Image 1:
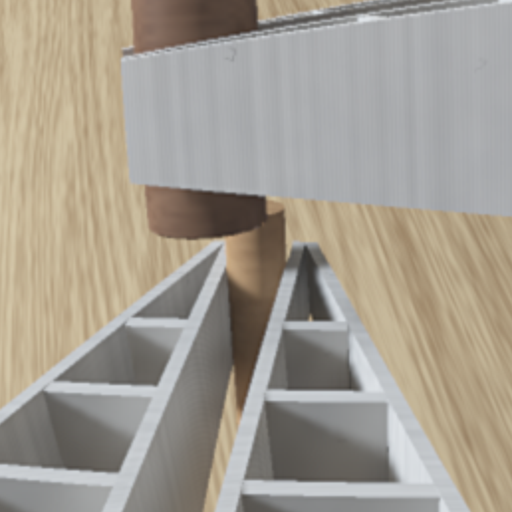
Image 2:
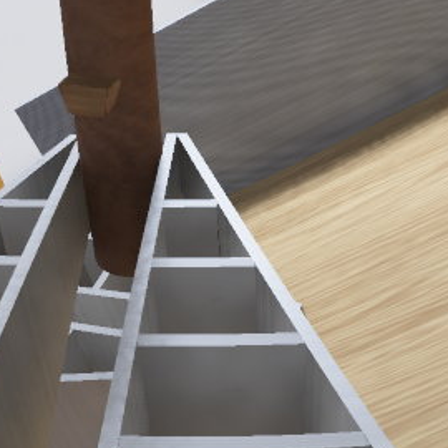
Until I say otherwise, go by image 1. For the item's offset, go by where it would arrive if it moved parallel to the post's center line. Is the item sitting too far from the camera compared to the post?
No
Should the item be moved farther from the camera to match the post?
Yes
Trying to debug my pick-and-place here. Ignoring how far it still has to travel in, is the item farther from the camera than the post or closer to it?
Closer
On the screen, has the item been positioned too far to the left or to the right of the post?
It has been positioned too far to the left.
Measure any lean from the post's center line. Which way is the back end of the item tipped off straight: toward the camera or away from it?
The back end is tipped away from the camera.
